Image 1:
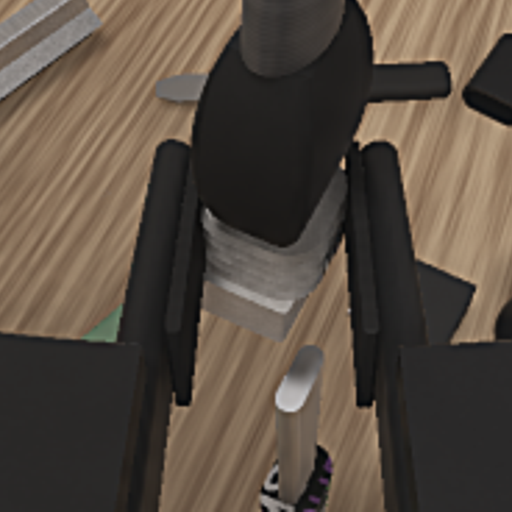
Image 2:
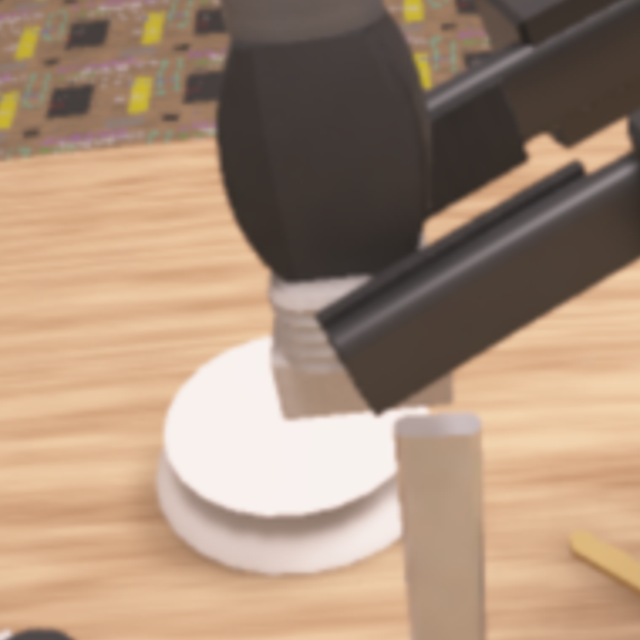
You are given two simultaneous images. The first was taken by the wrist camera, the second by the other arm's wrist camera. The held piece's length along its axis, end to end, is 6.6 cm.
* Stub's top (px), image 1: (300, 377)
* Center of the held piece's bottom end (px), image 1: (271, 270)
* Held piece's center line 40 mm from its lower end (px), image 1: (288, 75)
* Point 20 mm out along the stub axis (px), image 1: (302, 323)
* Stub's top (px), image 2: (437, 424)
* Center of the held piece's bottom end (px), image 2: (368, 379)
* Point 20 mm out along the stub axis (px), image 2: (431, 305)
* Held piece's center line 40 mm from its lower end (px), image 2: (316, 85)
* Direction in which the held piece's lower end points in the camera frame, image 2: [0.06, 0.64, 0.76]
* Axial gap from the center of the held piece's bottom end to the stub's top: 16 mm
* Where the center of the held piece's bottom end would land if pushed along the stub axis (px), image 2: (377, 471)
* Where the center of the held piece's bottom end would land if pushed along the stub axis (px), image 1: (272, 316)
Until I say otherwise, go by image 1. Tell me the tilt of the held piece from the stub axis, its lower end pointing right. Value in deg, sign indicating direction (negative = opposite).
-3
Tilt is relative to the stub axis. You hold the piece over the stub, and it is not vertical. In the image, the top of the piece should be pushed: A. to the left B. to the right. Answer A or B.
A
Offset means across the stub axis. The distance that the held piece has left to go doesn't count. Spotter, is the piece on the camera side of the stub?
No
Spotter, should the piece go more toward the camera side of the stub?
Yes
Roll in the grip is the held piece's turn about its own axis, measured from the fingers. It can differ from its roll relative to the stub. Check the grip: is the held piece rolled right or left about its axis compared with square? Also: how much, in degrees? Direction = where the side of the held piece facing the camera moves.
Left, 24°
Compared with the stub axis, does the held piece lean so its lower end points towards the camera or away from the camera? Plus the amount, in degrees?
Towards, 3°
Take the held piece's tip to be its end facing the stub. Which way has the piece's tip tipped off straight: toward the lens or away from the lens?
Toward the lens, by 3°.
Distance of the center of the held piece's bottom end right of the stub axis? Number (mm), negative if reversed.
-4
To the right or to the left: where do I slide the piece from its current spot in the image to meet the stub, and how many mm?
To the right, 4 mm
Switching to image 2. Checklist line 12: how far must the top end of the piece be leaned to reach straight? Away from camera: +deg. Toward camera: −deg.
-2°
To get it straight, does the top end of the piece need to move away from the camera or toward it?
Toward
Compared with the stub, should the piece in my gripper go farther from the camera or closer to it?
It should go farther from the camera.
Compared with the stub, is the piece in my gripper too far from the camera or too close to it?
It's too close to the camera.
